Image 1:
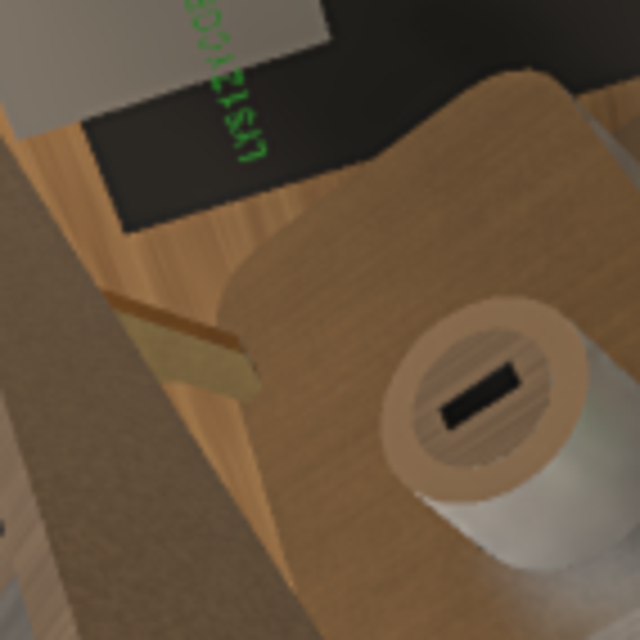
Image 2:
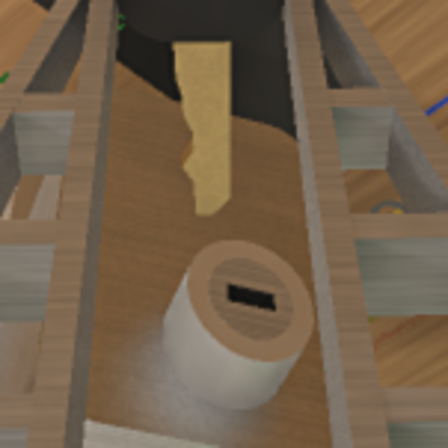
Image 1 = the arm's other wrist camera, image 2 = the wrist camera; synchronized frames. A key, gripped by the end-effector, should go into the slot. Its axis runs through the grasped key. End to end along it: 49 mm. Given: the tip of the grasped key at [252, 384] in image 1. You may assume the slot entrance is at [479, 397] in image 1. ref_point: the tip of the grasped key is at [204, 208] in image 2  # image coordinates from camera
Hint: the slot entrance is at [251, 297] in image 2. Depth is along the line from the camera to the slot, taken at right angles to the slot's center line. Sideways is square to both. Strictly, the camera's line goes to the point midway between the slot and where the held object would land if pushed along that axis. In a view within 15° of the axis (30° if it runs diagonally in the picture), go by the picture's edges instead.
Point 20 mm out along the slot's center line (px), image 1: [324, 262]

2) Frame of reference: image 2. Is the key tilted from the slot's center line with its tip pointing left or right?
Right
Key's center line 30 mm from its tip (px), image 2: [201, 28]
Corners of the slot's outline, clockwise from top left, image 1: [437, 408], [510, 360], [523, 384], [449, 433]
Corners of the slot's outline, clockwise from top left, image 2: [226, 283], [274, 294], [275, 312], [227, 301]
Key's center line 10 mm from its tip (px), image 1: [143, 347]

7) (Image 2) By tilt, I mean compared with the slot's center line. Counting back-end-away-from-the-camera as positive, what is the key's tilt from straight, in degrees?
-9 degrees
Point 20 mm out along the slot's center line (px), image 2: [305, 200]

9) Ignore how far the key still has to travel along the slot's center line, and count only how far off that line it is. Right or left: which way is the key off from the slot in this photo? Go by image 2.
It's off to the left.

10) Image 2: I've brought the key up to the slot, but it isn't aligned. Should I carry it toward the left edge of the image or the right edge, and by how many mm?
The right edge, 10.9 mm
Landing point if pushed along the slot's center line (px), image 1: [361, 471]
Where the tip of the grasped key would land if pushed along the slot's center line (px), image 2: [169, 277]

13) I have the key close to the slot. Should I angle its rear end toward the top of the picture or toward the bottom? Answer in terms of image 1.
Top

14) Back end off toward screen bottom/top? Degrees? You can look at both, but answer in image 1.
Toward screen bottom, 19°
